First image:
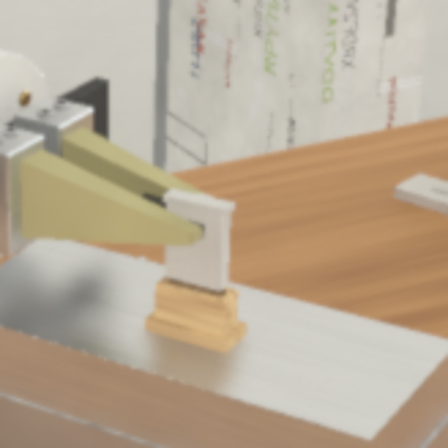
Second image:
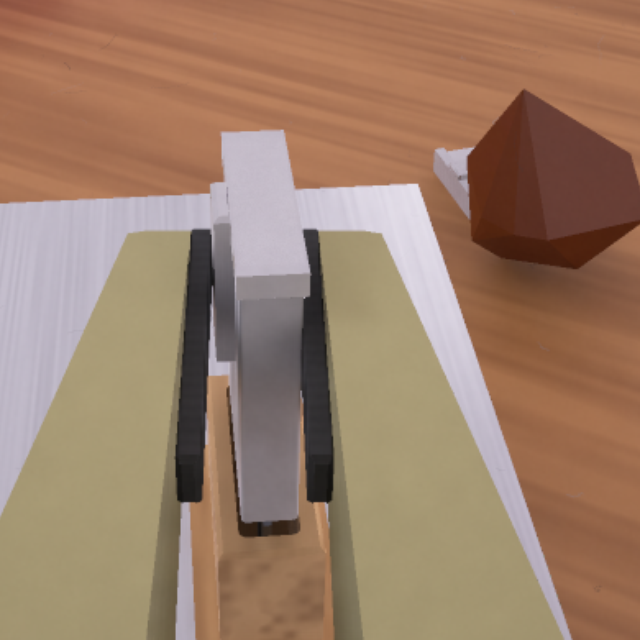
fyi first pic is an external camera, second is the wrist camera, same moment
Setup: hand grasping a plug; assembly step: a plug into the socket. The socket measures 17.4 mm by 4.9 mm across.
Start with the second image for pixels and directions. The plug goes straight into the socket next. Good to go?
Yes. It's lined up and straight, so push it straight in.
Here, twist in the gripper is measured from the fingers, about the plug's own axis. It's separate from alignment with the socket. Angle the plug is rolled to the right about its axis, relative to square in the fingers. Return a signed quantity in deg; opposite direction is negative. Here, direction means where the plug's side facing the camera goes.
4
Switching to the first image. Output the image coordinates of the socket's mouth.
[196, 285]
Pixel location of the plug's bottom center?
[196, 281]
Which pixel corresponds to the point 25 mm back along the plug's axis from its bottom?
[198, 199]
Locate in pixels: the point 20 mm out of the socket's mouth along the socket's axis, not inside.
[199, 221]
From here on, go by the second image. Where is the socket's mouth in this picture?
[261, 454]
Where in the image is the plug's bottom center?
[261, 444]
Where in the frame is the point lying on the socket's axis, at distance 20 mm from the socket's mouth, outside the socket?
[260, 266]
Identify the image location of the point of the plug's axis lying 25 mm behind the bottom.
[262, 198]
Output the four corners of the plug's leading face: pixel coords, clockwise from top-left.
[228, 376], [278, 373], [298, 521], [241, 525]
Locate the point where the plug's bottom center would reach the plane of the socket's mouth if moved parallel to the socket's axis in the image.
[261, 456]
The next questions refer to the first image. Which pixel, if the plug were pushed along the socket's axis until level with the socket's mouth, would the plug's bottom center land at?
[196, 285]
